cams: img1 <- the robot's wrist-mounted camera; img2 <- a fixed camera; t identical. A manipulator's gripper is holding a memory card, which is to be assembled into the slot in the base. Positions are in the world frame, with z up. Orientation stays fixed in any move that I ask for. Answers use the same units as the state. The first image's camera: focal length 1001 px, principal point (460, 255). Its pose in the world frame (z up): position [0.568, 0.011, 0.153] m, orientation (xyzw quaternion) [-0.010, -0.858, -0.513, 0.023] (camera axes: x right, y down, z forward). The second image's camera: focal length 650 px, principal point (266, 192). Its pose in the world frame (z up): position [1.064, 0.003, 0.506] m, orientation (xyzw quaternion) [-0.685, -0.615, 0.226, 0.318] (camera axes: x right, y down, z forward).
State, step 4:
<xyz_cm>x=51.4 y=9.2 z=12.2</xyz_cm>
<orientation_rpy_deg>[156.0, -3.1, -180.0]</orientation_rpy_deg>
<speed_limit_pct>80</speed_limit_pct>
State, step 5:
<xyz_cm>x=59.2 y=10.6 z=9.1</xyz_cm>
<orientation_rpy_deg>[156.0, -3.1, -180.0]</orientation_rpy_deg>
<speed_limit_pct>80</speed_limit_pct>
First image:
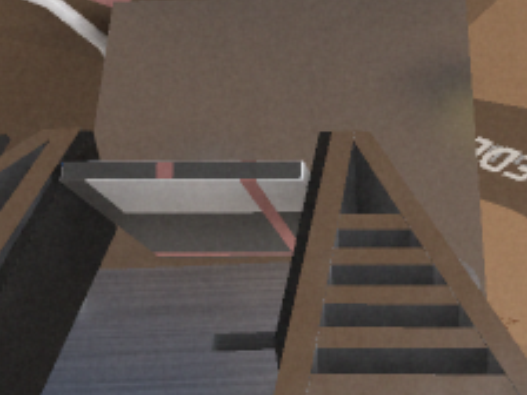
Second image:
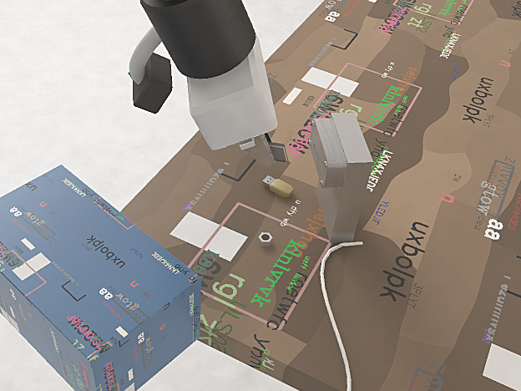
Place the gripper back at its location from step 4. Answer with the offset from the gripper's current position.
x=-7.8 y=-1.4 z=3.1
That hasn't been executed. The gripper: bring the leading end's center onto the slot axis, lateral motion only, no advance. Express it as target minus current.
x=-0.1 y=0.0 z=-0.1
